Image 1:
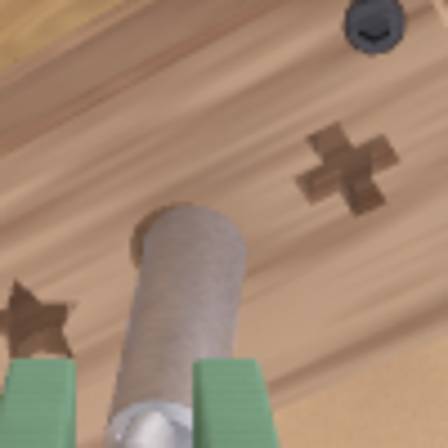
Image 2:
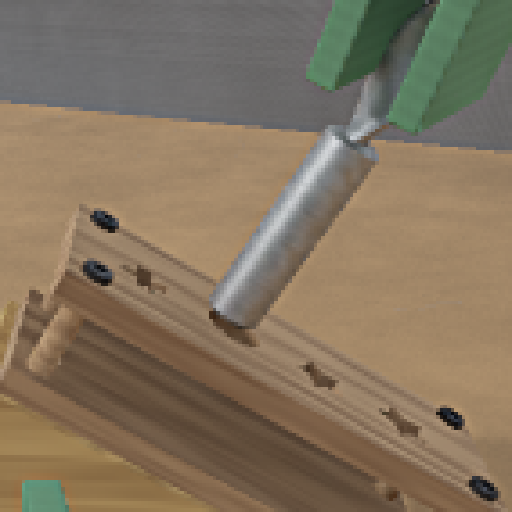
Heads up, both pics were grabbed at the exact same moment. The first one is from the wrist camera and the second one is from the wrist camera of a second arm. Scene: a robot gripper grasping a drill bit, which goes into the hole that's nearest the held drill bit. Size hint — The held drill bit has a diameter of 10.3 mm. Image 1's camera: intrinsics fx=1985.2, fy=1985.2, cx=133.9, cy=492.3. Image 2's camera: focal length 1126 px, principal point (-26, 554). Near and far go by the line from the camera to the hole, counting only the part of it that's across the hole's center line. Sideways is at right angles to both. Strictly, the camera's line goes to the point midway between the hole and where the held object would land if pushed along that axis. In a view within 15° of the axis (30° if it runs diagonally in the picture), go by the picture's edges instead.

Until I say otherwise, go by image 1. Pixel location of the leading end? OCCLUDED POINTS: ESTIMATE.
(195, 245)

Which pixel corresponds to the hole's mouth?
(182, 251)

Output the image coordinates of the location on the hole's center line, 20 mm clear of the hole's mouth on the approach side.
(163, 358)

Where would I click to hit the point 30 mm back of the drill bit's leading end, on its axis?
(167, 414)

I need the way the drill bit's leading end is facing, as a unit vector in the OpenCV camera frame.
[0.11, -0.60, 0.79]

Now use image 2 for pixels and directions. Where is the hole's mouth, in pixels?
(234, 328)

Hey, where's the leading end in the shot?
(229, 316)

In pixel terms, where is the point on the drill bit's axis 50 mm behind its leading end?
(410, 61)

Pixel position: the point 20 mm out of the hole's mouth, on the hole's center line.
(300, 237)

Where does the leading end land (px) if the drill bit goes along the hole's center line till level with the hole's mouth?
(224, 324)

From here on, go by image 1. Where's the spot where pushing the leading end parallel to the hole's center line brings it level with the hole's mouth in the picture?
(197, 236)

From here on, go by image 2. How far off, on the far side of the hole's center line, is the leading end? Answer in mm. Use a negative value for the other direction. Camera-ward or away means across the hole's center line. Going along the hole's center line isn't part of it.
-1.4

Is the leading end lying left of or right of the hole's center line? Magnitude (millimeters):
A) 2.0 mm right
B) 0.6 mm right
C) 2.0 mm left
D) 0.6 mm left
C

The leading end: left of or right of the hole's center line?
left

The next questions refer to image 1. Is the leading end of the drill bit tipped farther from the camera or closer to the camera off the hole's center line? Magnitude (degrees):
0.0°

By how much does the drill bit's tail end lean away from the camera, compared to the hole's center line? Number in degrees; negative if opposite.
0.0
